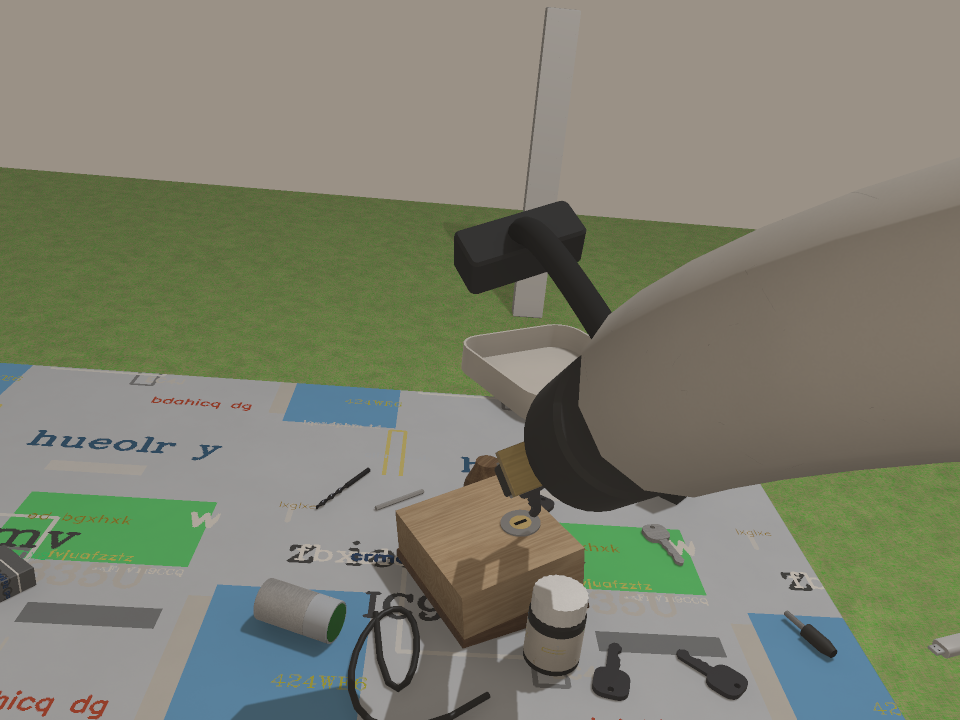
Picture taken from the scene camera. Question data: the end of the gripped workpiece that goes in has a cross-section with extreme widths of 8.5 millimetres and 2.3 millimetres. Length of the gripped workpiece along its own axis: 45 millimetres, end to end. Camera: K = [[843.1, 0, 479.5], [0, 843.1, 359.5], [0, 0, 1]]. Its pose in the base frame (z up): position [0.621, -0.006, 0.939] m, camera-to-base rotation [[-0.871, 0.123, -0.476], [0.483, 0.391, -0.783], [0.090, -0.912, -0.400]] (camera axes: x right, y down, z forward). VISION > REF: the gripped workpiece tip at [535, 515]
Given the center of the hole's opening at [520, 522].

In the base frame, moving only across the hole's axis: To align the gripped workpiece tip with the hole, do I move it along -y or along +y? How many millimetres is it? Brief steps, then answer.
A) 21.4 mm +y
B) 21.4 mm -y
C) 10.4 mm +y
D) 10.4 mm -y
Move right ≈ -9.6 mm, along [-0.84, 0.52, 0.12]
Move to the far side ≈ 6.4 mm, along [-0.52, -0.85, 0.07]
y: -9.6 × 0.52 + 6.4 × -0.85 = -10.4 mm
So: D

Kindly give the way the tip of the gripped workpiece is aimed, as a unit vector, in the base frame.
[-0.30, -0.18, -0.94]

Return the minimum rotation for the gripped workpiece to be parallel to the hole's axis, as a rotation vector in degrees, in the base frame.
[10, -10, -1]

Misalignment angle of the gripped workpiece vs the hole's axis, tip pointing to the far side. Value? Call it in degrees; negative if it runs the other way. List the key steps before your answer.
If it were straight, the gripped workpiece would be seen about 52° from end-on
It's seen about 38° from end-on
Its back end leans 52 - 38 = 14° to the near side, so its tip points to the far side
So: 14

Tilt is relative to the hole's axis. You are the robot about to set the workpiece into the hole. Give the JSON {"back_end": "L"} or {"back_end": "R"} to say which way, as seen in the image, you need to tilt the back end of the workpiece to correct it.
{"back_end": "R"}

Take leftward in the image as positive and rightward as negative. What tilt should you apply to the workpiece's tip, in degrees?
3°

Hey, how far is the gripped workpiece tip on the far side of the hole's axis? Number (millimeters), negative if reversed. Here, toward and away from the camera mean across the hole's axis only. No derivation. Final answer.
-6.4
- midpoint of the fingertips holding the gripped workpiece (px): [530, 474]
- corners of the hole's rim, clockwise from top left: [513, 523], [525, 518], [527, 521], [515, 525]
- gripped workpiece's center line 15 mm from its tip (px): [533, 500]
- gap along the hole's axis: 10.6 mm
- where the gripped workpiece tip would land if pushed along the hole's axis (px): [535, 528]
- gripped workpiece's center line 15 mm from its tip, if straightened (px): [535, 496]
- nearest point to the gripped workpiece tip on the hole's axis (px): [520, 509]
